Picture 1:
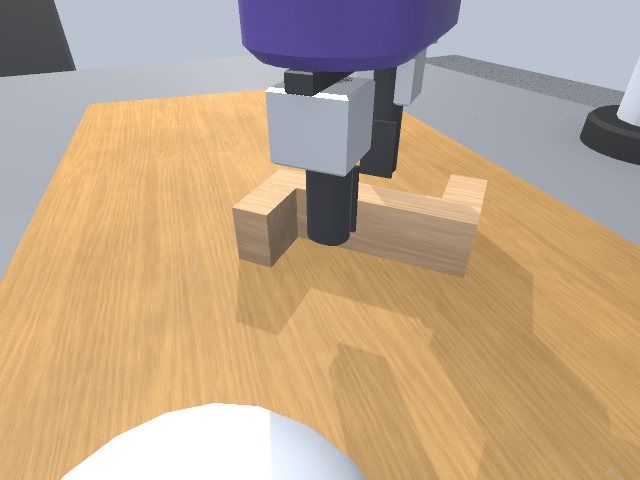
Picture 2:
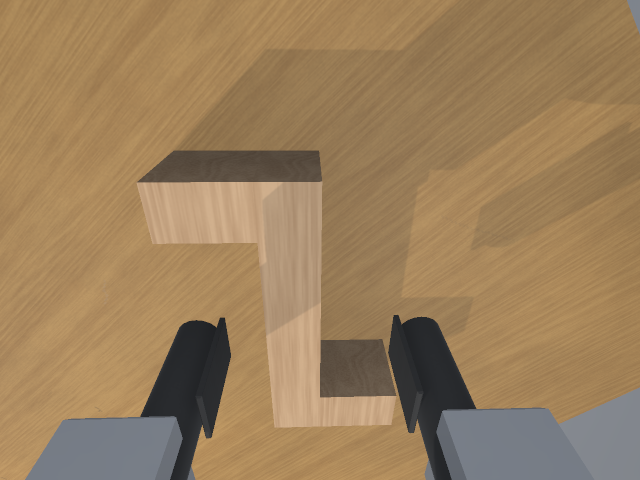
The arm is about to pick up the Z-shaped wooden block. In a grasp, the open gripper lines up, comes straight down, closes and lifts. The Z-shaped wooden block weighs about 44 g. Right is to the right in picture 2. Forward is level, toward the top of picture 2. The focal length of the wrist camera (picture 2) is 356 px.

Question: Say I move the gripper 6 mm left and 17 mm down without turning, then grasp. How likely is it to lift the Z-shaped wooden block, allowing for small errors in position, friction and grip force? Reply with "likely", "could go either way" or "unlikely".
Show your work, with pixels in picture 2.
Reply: Open fingertips: (220, 302) and (364, 300)
Their height above the table: 10 mm
Way in: clear.
The fingers overlap it by 18 mm from their tips.
Width at the pads: 16 mm
Once gripped, the pads press on it head-on.
Weight: about 44 g
Center of mass: (294, 302), 3 mm horizontally from the middle of where it's gripped
The pads can hold that.
Answer: likely

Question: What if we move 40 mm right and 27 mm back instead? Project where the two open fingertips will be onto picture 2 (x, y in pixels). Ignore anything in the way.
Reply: (350, 389) and (492, 385)

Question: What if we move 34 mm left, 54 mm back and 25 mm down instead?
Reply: (178, 384) and (293, 382)

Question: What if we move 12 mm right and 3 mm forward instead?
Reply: (265, 329) and (428, 326)

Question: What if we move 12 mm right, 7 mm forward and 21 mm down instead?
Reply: (270, 279) and (413, 277)

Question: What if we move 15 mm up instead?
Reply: (217, 376) and (401, 372)
